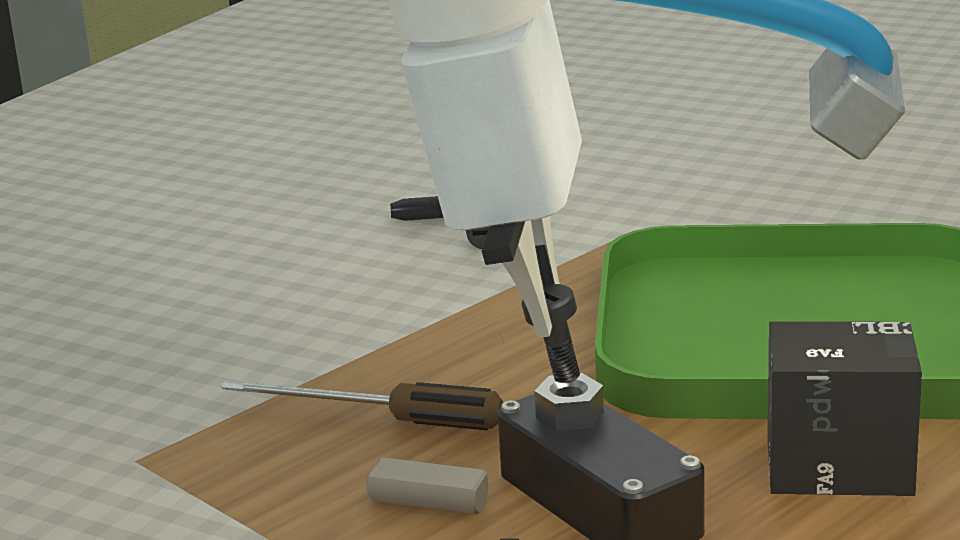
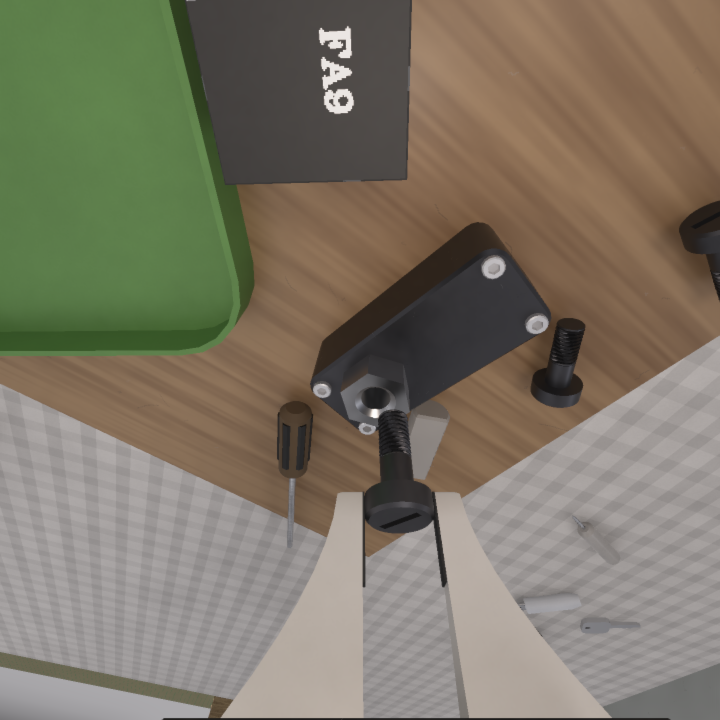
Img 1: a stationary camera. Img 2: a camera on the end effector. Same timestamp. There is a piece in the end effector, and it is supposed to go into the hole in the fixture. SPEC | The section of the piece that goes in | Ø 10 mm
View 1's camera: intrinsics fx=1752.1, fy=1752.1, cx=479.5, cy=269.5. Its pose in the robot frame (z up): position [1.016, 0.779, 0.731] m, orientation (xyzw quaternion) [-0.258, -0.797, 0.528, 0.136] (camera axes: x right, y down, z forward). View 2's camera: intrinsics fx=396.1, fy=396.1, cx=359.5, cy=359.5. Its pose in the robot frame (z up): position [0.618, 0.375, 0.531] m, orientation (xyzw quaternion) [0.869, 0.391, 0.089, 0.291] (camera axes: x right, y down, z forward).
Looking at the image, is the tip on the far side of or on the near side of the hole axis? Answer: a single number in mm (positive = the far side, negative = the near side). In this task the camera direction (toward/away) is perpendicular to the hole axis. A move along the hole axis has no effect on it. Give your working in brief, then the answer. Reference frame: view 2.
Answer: View 2: tip at (392, 417), hole at (375, 402)
View 1: tip at (567, 376), hole at (568, 388)
Let g be the gap along the axis, d the offset away from view 2's camera, and s the offset to the right in view 2
s ≈ 6.0 mm
In view 2 it looks 4.7 mm out along the axis: 0.66 g + 0.75 d - 0.02 s = 4.7
In view 1 it looks -0.4 mm across the axis (right is positive): -0.99 d - 0.12 s = -0.4
Solving: g = 7.7 mm, d = -0.3 mm
Answer: -0.3
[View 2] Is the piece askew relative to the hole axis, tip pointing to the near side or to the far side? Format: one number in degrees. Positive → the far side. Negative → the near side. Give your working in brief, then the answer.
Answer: If it were straight, the piece would be seen about 43° from end-on
It's seen about 54° from end-on
Its rear end leans 54 - 43 = 11° to the far side, so its tip points to the near side
Answer: -11
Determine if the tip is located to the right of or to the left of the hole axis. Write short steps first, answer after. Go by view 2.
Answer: Tip at (392, 417), hole at (375, 402)
Gap along the axis ≈ 7.8 mm
Pushed straight in, it lands at (392, 402)
Its miss has a component of 17.3 px right
Scale that way ≈ 2.88 px/mm
Offset = 17.3 / 2.88 = 6.0 mm
Answer: Right
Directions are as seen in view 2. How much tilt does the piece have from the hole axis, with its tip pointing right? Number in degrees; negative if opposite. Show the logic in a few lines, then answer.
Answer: Tip at (392, 417)
30 mm back along its center line: (398, 505)
If it were straight, that would be at (391, 495)
The difference has a component of 7.9 px right
At about 3.68 px/mm, that's 7.9 / 3.68 = 2.1 mm
Its rear end leans asin(2.1 / 30) = 4° that way, so its tip points left
Answer: -4
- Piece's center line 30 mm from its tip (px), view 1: (549, 306)
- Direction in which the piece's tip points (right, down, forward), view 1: [0.24, 0.87, 0.43]
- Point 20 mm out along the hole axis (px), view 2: (372, 445)
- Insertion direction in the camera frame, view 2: [0.07, -0.58, 0.81]
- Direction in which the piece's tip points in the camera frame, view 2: [0.00, -0.71, 0.71]
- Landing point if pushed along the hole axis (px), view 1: (568, 395)
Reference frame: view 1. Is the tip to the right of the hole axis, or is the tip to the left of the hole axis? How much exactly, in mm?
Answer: Left, 0.4 mm
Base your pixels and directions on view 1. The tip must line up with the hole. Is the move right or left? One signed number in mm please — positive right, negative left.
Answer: 0.4
